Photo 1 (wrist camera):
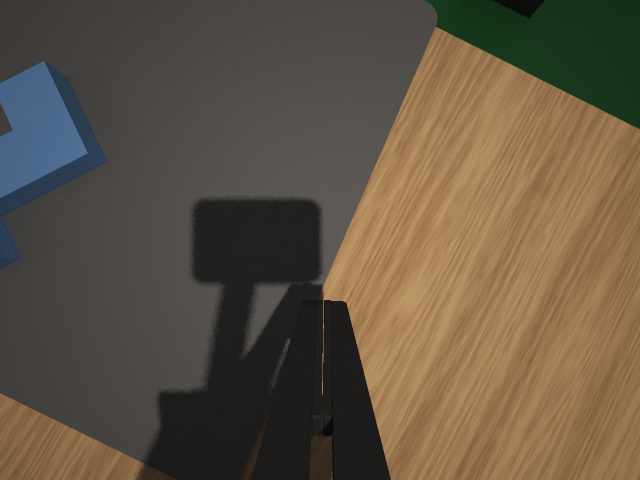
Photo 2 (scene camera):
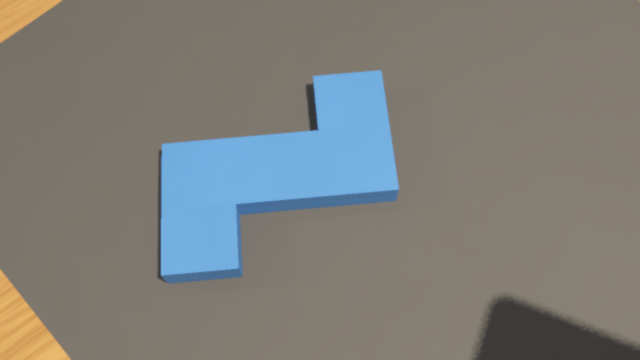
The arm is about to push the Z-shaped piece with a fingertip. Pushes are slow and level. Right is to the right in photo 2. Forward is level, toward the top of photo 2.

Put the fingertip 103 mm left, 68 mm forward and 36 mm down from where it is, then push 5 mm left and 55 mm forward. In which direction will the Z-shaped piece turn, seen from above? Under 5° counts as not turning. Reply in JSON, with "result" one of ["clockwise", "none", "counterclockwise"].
{"result": "counterclockwise"}
